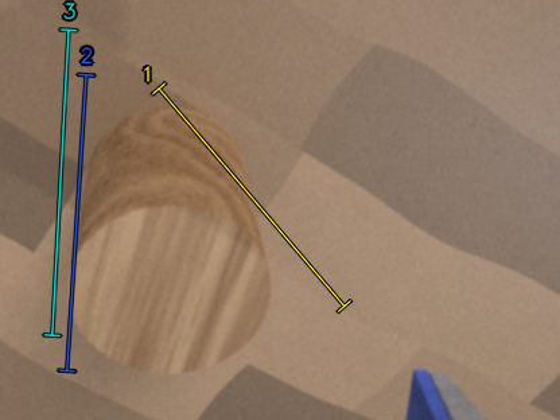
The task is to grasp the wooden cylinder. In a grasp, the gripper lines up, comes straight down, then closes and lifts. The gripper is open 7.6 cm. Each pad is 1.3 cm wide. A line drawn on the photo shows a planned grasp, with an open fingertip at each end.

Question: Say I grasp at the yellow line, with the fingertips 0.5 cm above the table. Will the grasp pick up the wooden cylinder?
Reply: No.
